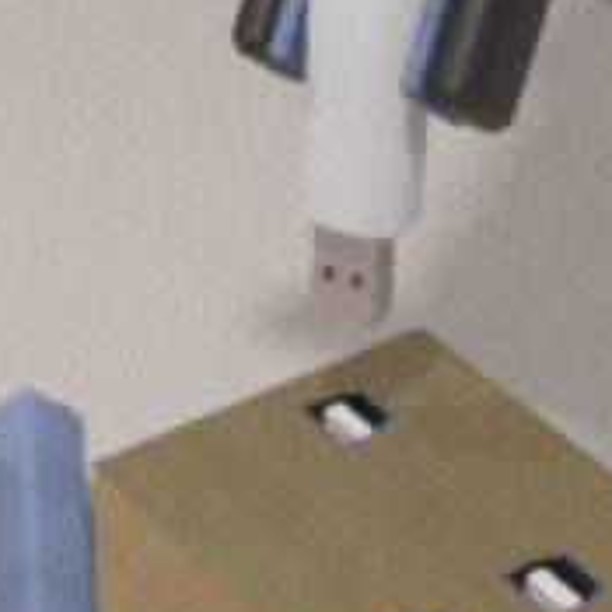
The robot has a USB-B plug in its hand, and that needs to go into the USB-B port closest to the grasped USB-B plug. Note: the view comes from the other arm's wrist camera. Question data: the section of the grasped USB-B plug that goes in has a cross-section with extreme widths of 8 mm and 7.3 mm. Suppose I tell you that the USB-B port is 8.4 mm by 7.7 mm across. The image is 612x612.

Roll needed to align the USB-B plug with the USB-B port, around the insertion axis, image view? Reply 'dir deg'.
cw 25
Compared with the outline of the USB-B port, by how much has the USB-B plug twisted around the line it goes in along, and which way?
Anticlockwise, 25°.
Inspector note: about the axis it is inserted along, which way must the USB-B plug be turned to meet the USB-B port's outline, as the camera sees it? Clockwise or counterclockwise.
clockwise
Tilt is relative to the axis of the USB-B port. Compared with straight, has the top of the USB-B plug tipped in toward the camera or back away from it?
It has tipped 4 degrees back away from the camera.
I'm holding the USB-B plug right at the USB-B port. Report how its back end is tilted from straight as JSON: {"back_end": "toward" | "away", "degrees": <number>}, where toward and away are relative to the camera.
{"back_end": "away", "degrees": 4}
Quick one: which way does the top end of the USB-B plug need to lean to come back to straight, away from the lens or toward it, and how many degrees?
Toward the lens, 4°
